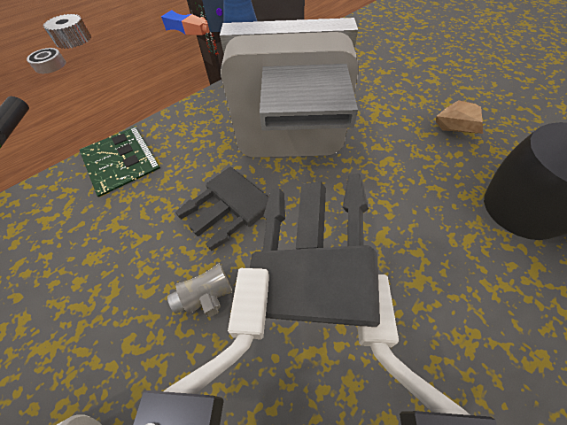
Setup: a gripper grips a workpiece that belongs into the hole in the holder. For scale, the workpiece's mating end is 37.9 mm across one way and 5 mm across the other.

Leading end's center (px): (313, 185)
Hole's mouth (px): (308, 120)
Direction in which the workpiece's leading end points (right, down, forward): [0.10, -0.91, 0.41]
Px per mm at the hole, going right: 2.3
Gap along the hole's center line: 38.7 mm
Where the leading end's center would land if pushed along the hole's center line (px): (308, 116)
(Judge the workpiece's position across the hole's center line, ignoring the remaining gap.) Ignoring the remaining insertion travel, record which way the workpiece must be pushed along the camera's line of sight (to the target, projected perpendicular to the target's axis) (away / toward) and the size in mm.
Away, 2.1 mm
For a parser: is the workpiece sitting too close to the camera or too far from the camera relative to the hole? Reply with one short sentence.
It is too close to the camera.
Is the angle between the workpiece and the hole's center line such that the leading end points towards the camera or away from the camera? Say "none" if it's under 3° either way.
Towards
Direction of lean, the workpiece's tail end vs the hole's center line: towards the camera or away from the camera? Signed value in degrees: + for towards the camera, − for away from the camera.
-8
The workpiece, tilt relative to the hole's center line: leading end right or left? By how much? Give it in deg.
Right, 7°
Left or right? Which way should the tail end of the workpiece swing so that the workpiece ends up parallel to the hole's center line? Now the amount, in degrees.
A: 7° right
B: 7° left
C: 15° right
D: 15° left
A
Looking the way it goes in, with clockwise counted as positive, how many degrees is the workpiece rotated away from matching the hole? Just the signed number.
-26
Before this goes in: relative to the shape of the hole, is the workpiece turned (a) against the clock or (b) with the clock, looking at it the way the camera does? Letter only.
a
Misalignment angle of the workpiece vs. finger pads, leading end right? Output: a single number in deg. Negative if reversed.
+3
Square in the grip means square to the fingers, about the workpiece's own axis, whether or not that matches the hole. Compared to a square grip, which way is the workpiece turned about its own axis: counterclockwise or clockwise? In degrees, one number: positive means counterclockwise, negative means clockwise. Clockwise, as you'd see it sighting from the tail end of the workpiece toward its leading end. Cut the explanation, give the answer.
+26
